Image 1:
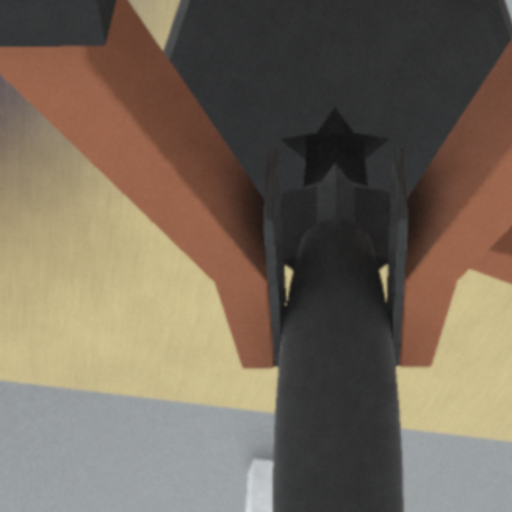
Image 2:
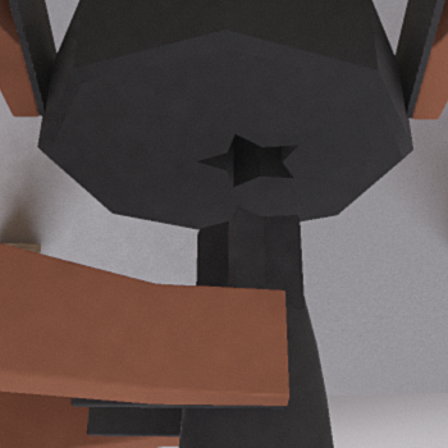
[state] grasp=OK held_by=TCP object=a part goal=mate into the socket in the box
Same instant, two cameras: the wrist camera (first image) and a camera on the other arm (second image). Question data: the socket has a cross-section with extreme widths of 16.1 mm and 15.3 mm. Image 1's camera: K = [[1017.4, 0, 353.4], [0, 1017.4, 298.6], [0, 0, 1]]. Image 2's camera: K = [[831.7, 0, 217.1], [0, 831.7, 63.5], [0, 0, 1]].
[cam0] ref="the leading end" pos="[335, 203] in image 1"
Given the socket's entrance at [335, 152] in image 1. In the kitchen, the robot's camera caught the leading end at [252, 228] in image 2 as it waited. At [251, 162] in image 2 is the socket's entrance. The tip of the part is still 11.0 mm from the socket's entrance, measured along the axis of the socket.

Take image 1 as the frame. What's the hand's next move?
It's lined up and straight, so guide it straight in.
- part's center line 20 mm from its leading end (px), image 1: [336, 311]
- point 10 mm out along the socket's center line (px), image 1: [335, 198]
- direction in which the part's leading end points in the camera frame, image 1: [-0.02, -0.75, 0.66]
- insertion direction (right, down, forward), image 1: [-0.02, -0.75, 0.66]
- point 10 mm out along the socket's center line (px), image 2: [252, 222]
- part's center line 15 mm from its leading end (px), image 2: [254, 332]
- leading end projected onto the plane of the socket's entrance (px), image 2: [251, 162]
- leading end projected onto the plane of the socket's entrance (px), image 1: [335, 152]
